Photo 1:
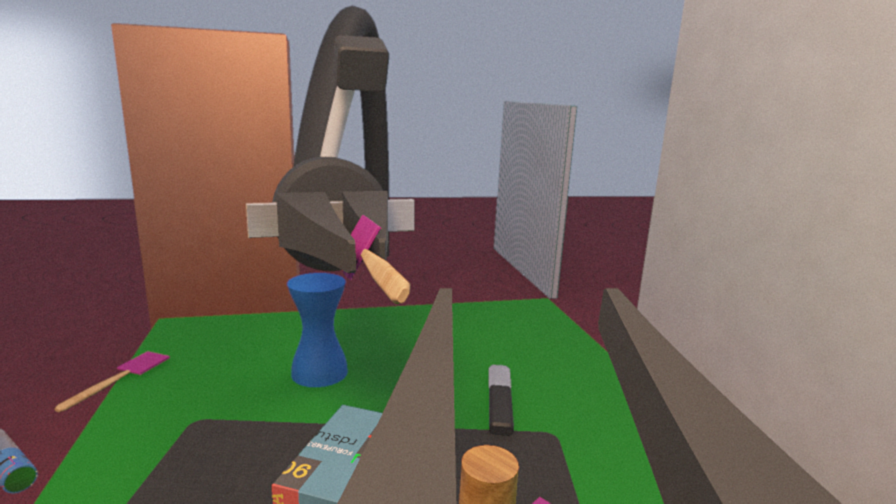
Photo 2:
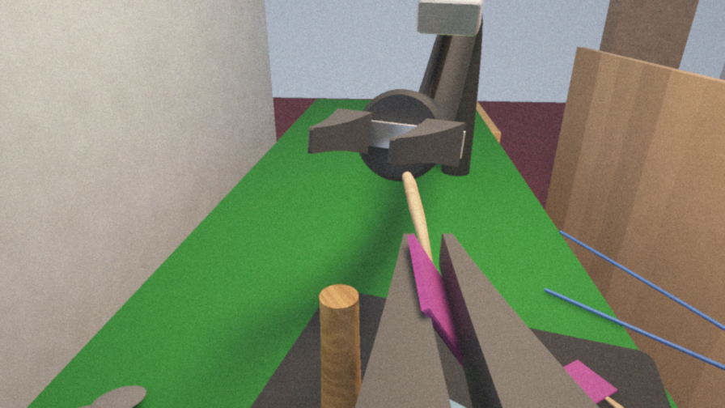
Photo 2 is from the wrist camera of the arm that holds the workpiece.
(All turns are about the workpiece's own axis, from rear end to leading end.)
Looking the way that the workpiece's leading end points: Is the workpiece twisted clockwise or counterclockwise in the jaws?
Counterclockwise

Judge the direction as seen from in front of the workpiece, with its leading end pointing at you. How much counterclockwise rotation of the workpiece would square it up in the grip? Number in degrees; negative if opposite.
31

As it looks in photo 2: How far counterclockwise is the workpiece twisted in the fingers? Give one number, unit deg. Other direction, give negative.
31
